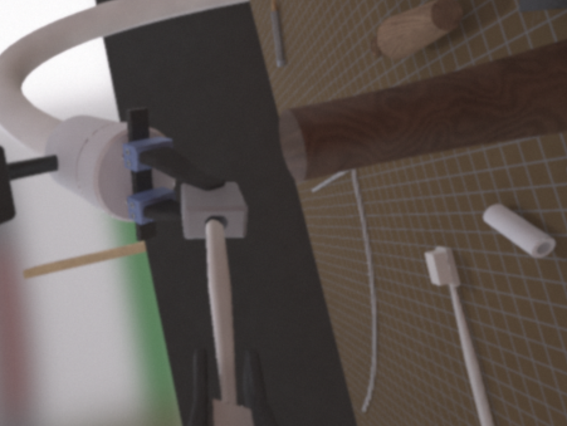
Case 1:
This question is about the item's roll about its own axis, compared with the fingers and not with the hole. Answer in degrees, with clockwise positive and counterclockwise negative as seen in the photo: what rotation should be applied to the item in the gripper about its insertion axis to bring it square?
-19°

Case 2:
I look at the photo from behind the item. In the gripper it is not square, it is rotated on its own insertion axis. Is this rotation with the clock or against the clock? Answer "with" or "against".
with

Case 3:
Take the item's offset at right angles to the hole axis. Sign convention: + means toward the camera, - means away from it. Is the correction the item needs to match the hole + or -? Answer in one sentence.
The correction is -.

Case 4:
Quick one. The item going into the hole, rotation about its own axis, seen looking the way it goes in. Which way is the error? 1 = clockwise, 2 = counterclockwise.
1

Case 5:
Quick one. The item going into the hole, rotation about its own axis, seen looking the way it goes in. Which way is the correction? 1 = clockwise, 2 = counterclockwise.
2

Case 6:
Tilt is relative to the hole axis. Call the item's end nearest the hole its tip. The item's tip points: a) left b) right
b

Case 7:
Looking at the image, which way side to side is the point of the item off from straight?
Right
